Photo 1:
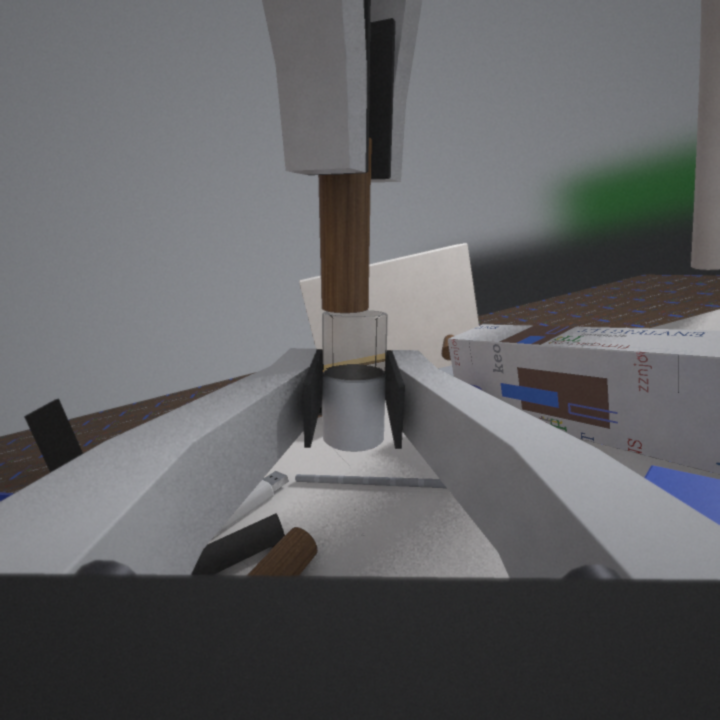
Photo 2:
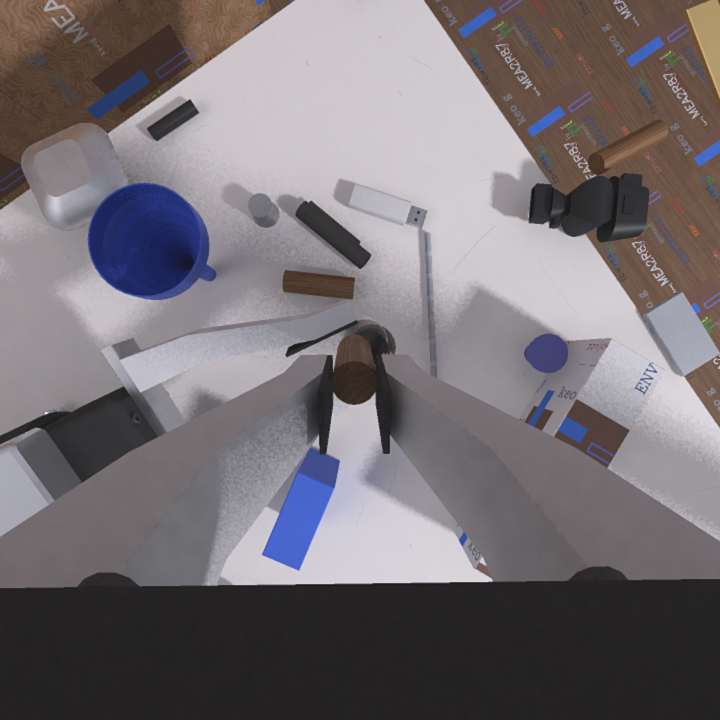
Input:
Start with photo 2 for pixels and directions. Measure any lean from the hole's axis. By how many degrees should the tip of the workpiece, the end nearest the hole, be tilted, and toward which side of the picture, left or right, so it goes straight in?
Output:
6.1° to the left
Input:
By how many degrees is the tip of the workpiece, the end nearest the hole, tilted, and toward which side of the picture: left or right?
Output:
6.1° to the right
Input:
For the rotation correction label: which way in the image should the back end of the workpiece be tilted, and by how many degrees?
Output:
Right, 6.1°
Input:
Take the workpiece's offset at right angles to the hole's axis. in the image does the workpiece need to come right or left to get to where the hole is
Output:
right
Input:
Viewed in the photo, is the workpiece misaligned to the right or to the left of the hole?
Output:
Left
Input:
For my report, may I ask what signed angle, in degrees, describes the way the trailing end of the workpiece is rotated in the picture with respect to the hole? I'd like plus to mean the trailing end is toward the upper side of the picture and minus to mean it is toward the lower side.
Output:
-2.3°
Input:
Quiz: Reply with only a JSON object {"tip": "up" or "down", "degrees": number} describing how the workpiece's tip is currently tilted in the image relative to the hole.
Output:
{"tip": "up", "degrees": 2.3}
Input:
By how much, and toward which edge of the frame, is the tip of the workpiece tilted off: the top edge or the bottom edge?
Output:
2.3° toward the top edge
